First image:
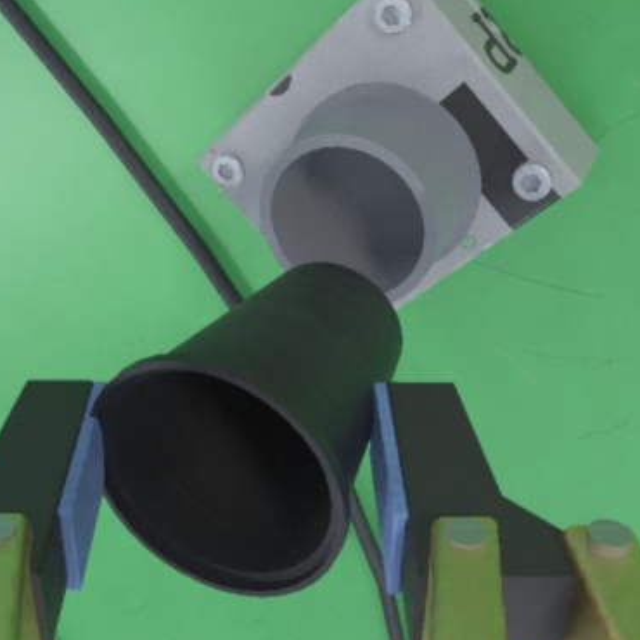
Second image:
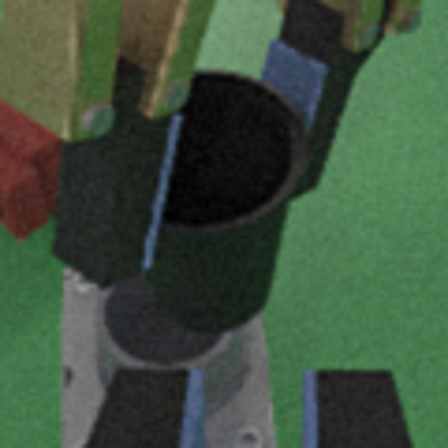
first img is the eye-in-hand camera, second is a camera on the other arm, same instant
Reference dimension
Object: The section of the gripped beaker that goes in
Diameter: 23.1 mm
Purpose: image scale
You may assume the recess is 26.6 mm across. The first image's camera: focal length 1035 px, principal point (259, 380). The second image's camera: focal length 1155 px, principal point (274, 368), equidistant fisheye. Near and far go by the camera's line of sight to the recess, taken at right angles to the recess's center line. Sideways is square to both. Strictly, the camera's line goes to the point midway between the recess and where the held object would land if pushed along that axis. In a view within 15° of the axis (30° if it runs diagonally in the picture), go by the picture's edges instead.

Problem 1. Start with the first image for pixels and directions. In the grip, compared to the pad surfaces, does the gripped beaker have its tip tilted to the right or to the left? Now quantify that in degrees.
24 deg right
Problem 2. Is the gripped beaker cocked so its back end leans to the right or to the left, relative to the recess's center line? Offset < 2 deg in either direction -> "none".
none
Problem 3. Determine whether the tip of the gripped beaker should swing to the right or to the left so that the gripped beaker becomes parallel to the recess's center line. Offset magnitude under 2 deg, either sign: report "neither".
neither
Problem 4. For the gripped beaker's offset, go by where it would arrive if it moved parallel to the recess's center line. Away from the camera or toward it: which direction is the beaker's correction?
Toward the camera.
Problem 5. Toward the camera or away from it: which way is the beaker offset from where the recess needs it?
Away
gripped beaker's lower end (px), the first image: (332, 329)
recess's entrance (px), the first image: (345, 225)
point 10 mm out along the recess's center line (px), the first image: (322, 251)
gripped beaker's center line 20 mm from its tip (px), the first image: (279, 396)
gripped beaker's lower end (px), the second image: (212, 284)
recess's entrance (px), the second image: (167, 310)
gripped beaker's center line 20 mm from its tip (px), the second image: (207, 222)
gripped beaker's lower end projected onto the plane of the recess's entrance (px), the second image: (215, 325)
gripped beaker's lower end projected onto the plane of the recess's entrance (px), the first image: (365, 284)
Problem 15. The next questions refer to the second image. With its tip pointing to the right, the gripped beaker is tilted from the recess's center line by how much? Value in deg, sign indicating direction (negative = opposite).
1
